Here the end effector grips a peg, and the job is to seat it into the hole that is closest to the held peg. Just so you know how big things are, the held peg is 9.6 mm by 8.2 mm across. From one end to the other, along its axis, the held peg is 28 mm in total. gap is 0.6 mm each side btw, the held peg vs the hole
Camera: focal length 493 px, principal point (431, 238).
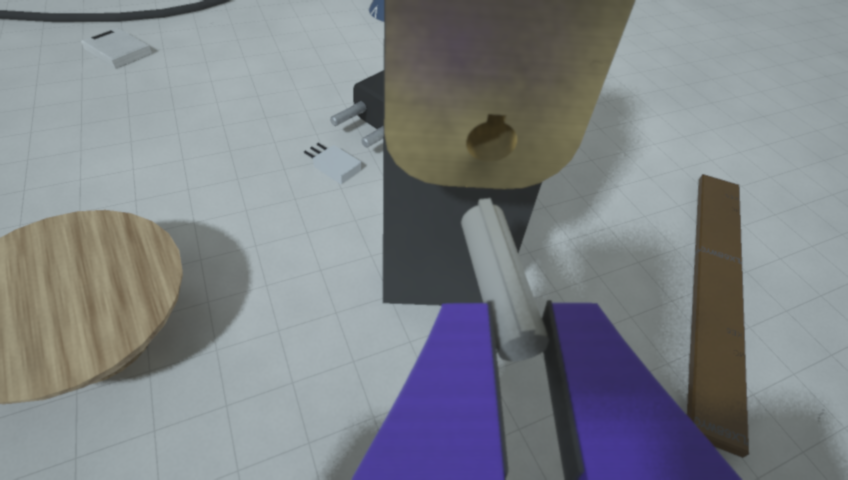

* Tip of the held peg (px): (482, 219)
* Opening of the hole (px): (491, 142)
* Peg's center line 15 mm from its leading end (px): (502, 281)
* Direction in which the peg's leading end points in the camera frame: [-0.16, -0.74, 0.65]
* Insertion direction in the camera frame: [0.00, -0.76, 0.65]
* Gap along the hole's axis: 7.8 mm
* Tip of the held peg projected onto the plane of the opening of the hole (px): (479, 191)
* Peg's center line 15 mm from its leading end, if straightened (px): (488, 282)
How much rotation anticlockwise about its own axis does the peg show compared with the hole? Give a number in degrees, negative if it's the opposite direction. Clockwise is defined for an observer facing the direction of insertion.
5
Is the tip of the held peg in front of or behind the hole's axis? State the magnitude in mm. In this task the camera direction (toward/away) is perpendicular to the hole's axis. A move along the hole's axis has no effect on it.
Behind, 12.1 mm
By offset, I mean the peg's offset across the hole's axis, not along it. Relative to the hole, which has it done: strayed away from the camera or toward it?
away
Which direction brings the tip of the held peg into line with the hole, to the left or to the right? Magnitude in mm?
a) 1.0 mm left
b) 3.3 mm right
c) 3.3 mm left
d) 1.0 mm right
b
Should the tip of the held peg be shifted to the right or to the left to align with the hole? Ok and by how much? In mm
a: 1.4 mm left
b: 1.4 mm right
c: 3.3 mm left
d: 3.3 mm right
d
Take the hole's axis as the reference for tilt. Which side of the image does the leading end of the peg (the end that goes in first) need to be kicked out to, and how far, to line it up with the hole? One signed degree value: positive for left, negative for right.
-9°
